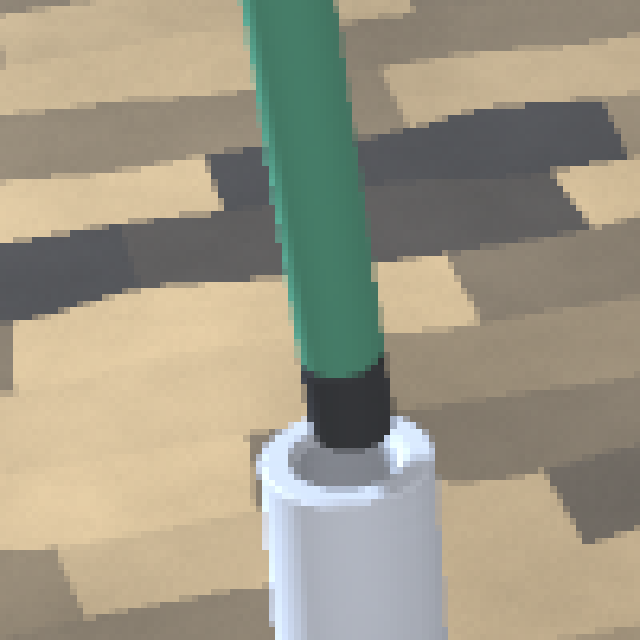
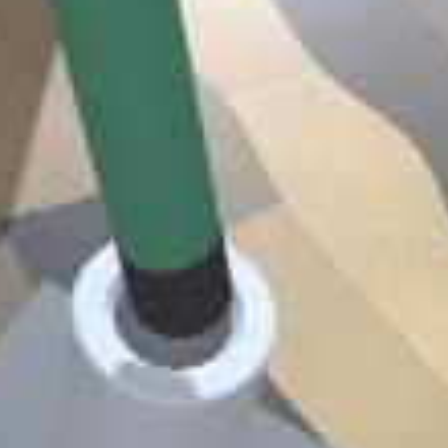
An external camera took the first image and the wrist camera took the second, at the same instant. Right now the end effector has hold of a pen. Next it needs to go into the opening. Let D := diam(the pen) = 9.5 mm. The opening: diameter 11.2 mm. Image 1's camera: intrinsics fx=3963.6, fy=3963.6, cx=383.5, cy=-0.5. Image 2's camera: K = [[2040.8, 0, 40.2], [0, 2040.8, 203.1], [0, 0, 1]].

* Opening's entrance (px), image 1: (347, 456)
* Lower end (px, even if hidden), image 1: (353, 426)
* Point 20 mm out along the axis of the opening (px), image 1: (335, 302)
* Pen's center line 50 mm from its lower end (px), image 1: (302, 92)
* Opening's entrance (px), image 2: (174, 312)
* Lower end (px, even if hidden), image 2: (182, 297)
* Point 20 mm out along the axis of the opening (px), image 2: (202, 188)
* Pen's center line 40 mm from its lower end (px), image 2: (122, 36)
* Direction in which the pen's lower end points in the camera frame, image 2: [0.17, 0.53, 0.83]
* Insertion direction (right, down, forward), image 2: [-0.07, 0.58, 0.81]
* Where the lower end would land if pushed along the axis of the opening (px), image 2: (177, 320)
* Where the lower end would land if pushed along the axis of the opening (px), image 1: (355, 456)
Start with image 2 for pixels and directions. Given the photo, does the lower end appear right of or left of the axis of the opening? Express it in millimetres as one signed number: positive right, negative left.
0.4
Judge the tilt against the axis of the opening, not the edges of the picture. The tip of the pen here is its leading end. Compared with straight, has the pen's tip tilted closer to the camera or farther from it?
Farther from the camera.
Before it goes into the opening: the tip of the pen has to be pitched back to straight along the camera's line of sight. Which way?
Toward the lens
